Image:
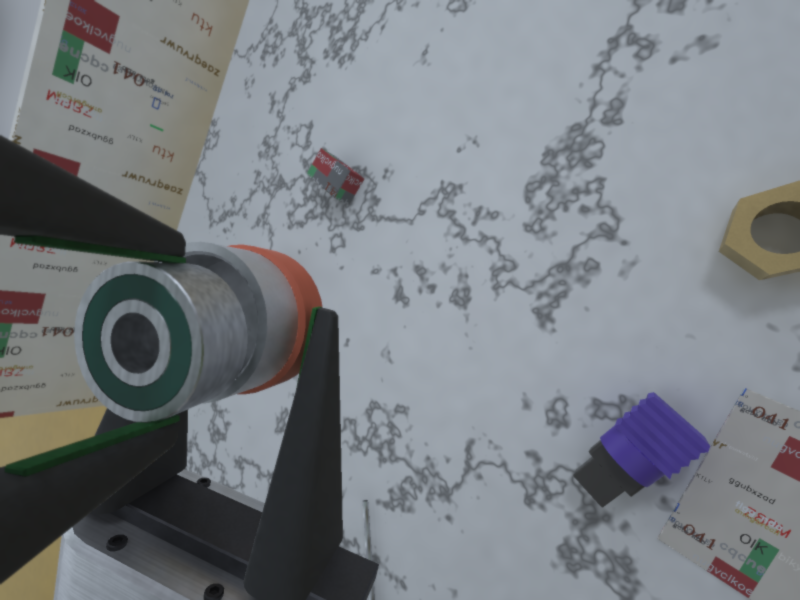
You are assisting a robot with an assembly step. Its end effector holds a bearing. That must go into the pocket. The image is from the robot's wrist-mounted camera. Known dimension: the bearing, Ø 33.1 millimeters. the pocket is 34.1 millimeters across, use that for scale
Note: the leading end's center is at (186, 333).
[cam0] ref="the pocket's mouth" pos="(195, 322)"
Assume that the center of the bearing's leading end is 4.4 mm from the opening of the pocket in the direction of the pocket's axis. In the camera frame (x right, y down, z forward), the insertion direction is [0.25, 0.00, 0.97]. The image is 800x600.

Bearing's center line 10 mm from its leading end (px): (149, 340)
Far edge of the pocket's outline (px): (141, 327)
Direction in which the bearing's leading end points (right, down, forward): [0.25, -0.06, 0.97]
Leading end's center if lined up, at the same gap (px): (181, 323)
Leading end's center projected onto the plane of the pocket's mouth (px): (200, 332)

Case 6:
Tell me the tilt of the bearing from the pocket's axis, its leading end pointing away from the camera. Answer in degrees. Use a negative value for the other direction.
-1

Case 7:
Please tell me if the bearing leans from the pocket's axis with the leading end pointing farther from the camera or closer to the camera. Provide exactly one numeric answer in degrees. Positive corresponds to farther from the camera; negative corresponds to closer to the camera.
-1

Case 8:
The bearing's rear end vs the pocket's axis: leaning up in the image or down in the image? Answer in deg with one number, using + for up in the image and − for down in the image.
-3

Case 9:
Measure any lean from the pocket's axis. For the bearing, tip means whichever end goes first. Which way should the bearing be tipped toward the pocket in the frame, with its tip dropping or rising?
dropping

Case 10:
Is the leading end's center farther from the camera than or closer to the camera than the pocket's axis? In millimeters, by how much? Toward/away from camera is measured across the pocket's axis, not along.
Closer, 1.2 mm
